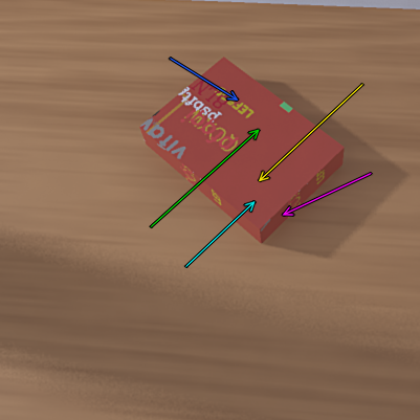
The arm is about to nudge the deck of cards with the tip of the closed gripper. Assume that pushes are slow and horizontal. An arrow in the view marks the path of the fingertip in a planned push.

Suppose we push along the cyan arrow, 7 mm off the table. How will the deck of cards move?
It slides, and turns counterclockwise by about 15° (seen from above).
